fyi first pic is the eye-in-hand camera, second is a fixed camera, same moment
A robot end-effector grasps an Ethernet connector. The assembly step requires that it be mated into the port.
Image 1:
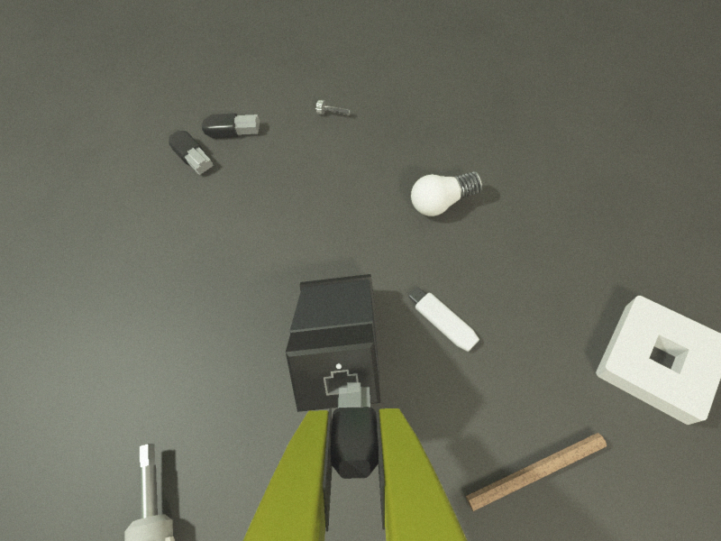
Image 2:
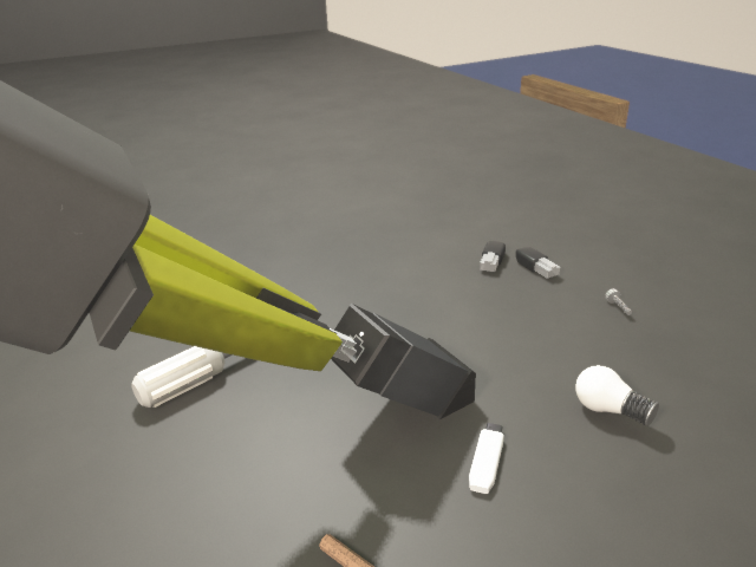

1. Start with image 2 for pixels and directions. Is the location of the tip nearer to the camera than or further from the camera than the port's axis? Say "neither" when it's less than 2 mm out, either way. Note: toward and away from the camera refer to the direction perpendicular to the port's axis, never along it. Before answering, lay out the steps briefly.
Image 2: tip at (347, 349), port at (352, 349)
Image 1: tip at (354, 394), port at (341, 384)
Let g be the gap along the axis, d the offset away from image 2's camera, and s the offset downward in image 2
s ≈ 1.4 mm
In image 2 it looks 2.1 mm out along the axis: 0.73 g + 0.69 d = 2.1
In image 1 it looks 5.1 mm across the axis (right is positive): -0.91 d + 0.42 s = 5.1
Solving: g = 7.6 mm, d = -5.0 mm
Answer: nearer
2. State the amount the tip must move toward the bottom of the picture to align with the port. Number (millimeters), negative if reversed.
-1.4
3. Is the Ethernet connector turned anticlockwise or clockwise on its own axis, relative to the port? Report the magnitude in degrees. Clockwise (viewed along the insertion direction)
clockwise, 5 deg
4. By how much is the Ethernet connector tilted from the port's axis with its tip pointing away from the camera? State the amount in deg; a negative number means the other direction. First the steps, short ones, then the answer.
If it were straight, the Ethernet connector would be seen about 47° from end-on
It's seen about 47° from end-on
Its rear end leans 47 - 47 = 0°
Answer: 0
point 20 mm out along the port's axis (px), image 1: (340, 416)
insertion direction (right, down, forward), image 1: [-0.01, -0.34, 0.94]
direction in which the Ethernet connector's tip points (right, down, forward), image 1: [-0.01, -0.34, 0.94]
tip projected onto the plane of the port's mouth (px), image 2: (358, 354)
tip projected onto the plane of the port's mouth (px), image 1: (354, 383)
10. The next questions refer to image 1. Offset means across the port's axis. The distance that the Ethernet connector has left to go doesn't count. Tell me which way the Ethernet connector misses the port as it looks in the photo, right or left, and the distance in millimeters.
Right, 5.1 millimeters
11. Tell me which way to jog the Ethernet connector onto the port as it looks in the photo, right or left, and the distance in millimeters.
Left, 5.1 millimeters
